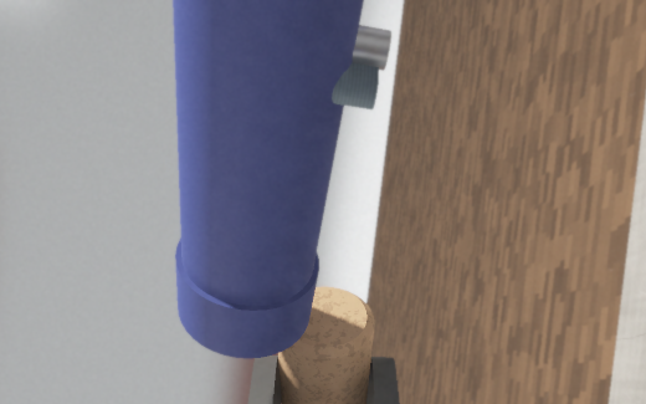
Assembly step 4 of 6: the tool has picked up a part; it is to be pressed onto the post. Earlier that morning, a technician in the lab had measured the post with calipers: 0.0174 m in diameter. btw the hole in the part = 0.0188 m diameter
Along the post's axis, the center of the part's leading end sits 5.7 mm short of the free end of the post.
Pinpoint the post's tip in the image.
(325, 315)
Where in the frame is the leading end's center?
(244, 308)
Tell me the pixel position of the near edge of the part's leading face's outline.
(244, 359)
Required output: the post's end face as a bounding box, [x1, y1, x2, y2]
[283, 286, 366, 347]
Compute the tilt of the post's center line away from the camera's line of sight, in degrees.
43.8
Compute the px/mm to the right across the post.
5.7
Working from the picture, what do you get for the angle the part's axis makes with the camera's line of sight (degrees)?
43.1
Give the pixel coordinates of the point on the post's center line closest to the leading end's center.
(325, 292)
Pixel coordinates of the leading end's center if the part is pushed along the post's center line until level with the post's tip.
(247, 331)
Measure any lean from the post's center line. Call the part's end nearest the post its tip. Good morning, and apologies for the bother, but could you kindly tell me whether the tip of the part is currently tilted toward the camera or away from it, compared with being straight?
Away
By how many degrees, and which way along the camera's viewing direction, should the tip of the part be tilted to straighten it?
1.6° toward the camera
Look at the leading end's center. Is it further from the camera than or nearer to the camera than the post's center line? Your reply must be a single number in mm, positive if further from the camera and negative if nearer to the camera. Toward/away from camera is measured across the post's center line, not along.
-2.8
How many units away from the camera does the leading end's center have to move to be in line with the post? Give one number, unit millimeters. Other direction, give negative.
2.8
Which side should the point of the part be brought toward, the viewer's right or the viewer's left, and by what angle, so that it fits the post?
The viewer's right, 8.0°
